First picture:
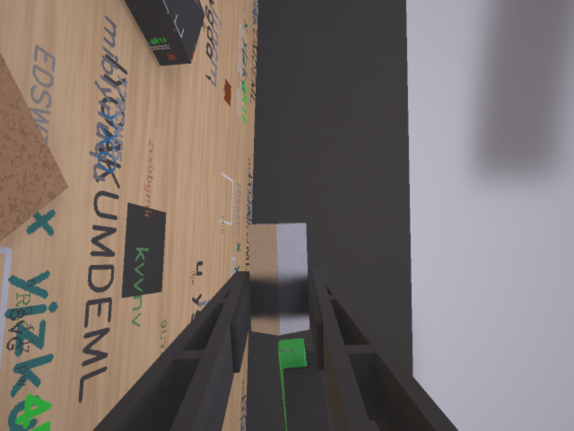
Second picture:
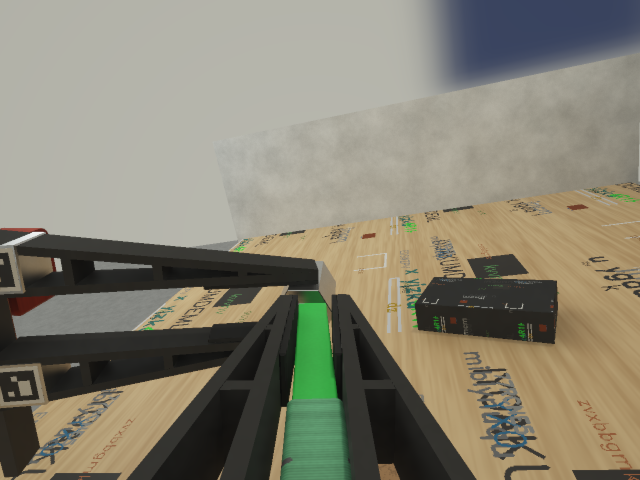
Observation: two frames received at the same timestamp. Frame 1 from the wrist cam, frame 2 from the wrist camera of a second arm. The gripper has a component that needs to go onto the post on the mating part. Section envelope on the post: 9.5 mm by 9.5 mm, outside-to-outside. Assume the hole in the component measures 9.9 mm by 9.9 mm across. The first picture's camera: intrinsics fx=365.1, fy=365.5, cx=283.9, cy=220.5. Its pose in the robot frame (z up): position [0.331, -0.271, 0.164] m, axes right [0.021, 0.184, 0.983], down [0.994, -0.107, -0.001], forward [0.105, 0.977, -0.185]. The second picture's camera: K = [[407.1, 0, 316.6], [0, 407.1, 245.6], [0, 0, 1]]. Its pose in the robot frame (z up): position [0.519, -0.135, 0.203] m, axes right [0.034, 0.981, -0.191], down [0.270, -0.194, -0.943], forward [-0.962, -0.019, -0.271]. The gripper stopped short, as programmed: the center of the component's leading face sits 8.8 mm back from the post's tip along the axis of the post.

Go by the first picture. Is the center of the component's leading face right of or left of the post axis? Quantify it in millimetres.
left, 3.1 mm

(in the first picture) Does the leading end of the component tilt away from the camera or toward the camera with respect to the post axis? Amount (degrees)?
toward, 5°

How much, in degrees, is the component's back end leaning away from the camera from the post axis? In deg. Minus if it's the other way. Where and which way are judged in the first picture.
+5

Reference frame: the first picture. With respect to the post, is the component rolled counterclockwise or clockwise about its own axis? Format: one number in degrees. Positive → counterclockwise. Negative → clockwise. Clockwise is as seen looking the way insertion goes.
0

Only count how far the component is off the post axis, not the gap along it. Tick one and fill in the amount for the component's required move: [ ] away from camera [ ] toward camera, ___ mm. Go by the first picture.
Away from camera, 3.2 mm

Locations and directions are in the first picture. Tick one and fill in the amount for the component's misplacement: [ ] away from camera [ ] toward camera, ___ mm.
Toward camera, 3.2 mm
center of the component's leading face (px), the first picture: (280, 325)
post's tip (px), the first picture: (291, 344)
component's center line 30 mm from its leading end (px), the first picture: (277, 241)
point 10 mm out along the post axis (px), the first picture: (288, 318)
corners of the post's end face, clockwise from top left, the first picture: (278, 340), (303, 338), (304, 349), (278, 351)
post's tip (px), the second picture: (312, 316)
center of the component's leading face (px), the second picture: (303, 315)
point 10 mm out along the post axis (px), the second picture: (312, 306)
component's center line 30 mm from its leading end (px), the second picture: (309, 286)
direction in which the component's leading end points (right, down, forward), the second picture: [-0.06, 0.26, -0.96]
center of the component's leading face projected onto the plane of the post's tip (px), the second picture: (303, 324)
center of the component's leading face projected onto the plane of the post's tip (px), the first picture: (283, 349)
